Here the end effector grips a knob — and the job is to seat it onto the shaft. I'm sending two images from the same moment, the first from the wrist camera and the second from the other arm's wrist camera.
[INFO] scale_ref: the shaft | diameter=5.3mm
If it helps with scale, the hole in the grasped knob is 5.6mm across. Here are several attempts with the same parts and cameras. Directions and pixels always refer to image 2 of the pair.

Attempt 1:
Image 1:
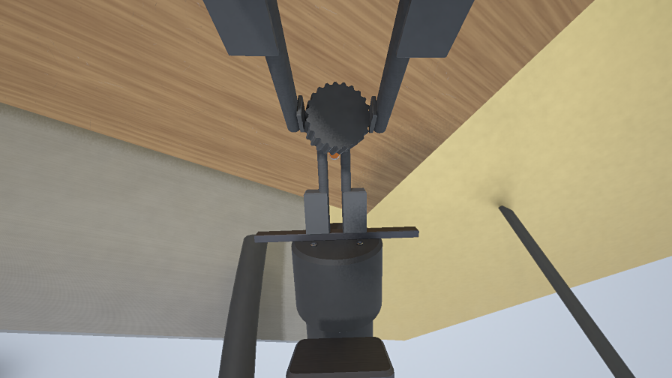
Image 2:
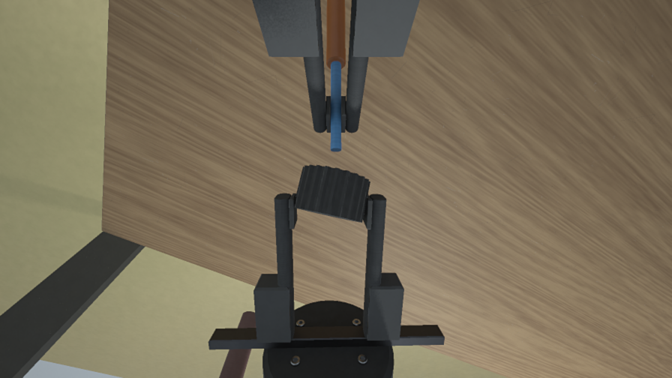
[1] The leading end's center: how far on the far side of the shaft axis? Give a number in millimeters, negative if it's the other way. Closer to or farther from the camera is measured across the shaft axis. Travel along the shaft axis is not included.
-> 4.2
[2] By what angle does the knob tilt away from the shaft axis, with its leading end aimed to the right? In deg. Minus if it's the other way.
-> 12.4
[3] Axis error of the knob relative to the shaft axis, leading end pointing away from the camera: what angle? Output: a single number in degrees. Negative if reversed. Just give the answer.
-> -2.8
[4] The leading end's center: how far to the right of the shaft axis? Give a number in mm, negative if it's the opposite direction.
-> 0.2
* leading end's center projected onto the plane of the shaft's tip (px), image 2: (336, 153)
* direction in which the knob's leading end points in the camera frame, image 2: [0.21, -0.97, 0.14]

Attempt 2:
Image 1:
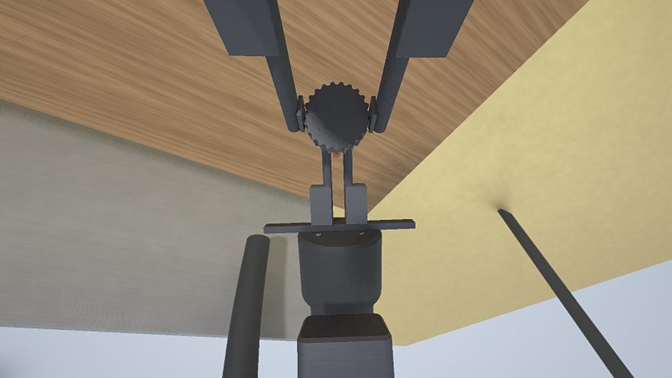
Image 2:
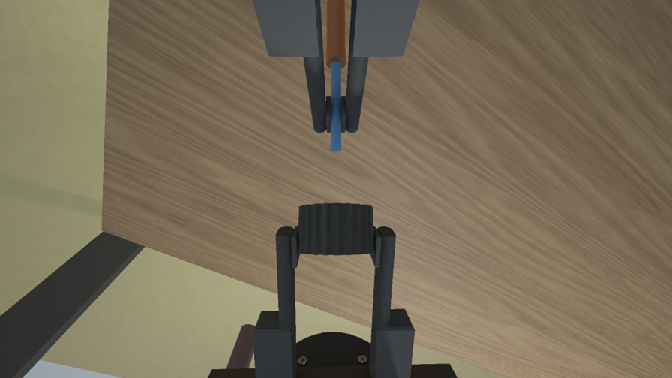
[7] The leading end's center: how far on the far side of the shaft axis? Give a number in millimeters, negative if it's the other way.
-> 0.0
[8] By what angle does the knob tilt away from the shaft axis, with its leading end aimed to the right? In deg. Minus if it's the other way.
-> 0.0
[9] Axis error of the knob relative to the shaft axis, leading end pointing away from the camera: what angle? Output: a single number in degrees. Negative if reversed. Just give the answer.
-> 0.0
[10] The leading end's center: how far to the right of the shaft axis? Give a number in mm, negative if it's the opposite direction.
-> 0.0
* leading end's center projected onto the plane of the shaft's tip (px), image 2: (335, 150)
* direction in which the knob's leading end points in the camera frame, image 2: [0.00, -0.98, 0.19]

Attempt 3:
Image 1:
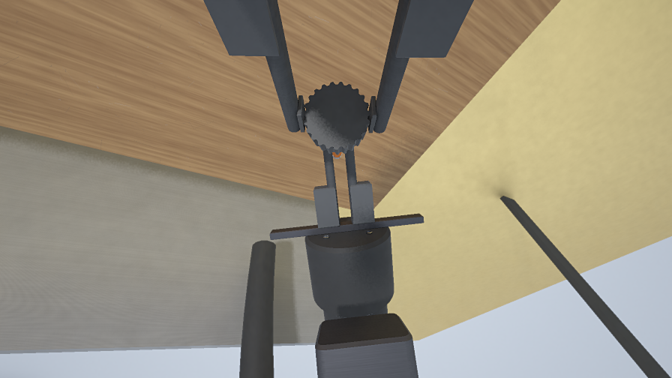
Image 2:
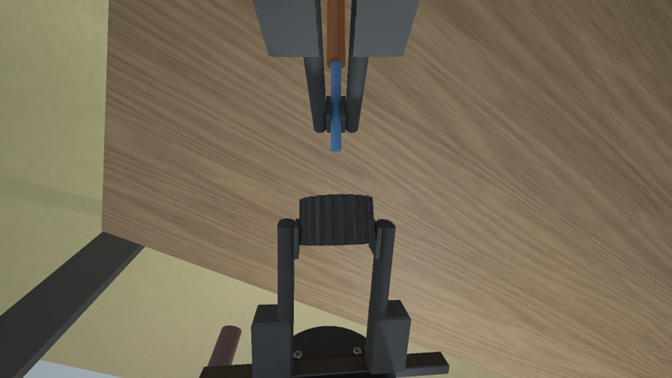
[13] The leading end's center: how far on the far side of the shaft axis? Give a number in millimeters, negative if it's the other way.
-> 0.0
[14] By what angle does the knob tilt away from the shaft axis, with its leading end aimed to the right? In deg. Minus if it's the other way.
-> -1.6
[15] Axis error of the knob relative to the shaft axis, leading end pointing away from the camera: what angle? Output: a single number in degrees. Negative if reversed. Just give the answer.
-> -0.3
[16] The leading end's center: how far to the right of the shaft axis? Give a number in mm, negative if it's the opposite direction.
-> 0.1
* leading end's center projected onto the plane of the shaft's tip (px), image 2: (336, 149)
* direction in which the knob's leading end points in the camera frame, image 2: [-0.03, -0.98, 0.18]

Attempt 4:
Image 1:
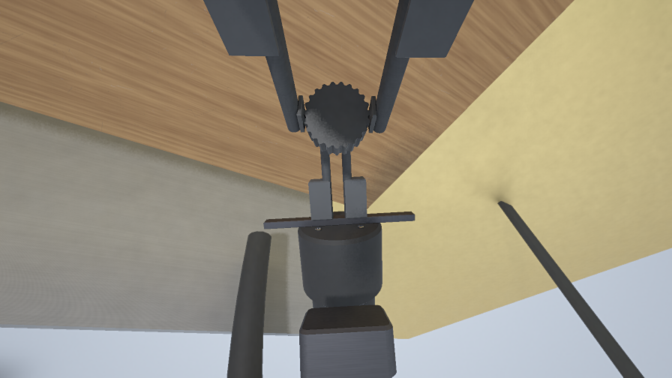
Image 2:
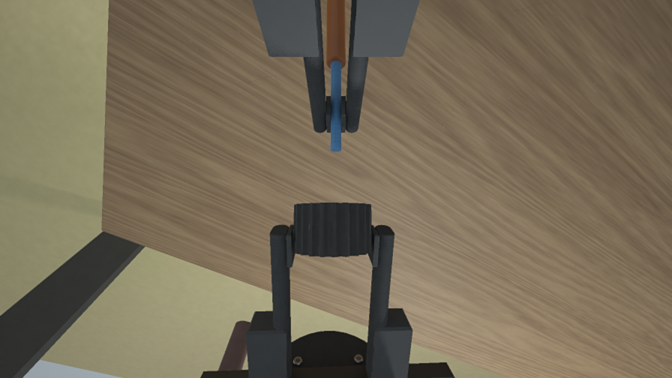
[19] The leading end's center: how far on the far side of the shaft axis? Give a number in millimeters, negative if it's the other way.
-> -4.7
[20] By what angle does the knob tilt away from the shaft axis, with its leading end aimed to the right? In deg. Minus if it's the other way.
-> 0.0
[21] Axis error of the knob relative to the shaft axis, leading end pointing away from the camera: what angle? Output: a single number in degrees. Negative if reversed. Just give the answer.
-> -3.9
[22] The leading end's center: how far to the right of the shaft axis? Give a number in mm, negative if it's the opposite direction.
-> -1.5
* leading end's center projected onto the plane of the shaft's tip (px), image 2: (332, 146)
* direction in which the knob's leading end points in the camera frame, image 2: [0.00, -0.99, 0.12]

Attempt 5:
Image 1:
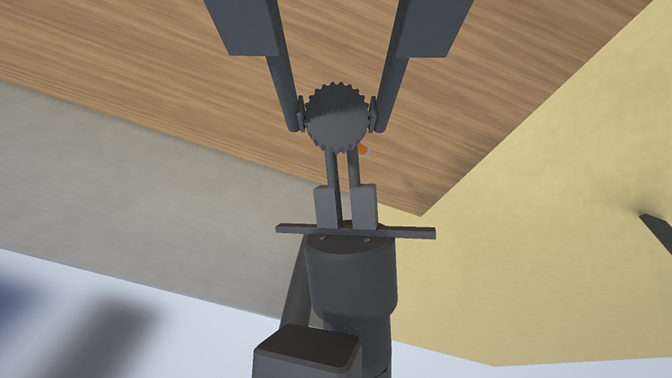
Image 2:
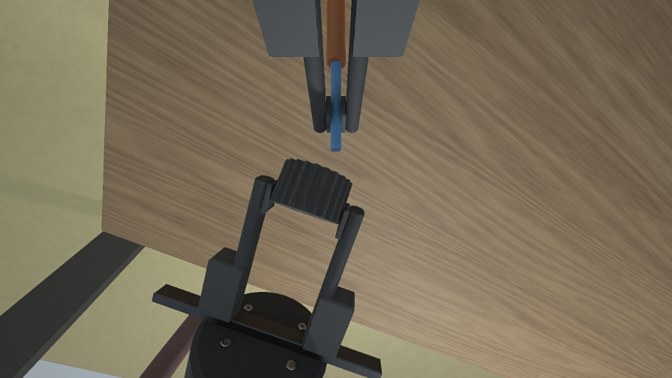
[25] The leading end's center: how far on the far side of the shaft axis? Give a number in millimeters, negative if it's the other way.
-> 1.3
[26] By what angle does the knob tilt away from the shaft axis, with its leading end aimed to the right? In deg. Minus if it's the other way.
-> 18.6
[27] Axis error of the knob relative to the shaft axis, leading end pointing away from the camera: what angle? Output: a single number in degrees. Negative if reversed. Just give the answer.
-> -1.3
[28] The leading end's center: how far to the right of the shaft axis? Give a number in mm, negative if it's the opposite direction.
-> -8.0
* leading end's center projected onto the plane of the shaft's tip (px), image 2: (319, 150)
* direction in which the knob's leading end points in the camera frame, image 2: [0.32, -0.93, 0.17]

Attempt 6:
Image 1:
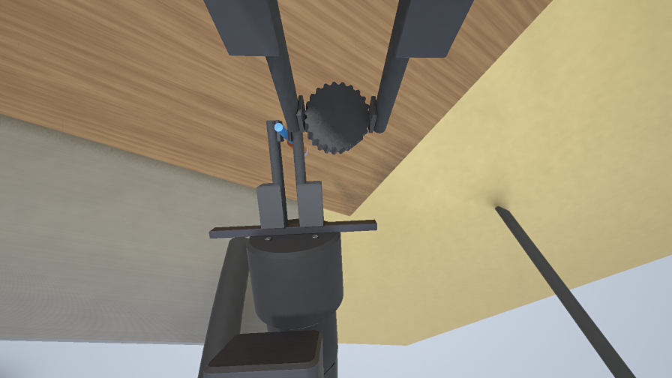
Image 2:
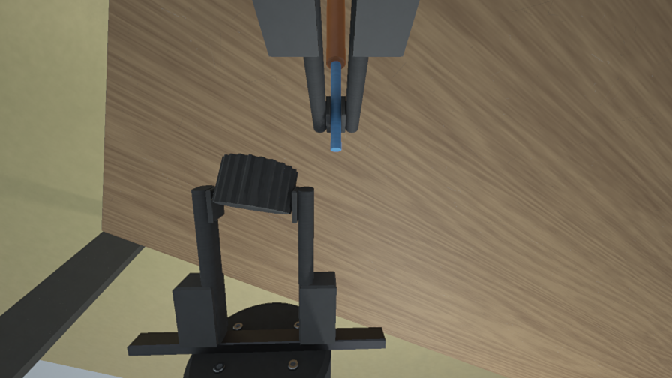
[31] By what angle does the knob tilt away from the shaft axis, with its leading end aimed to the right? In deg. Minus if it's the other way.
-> 7.5
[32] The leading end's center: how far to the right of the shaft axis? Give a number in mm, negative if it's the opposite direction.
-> -34.3
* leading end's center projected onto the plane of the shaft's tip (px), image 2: (263, 147)
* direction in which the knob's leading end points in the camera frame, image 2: [0.13, -0.97, 0.19]
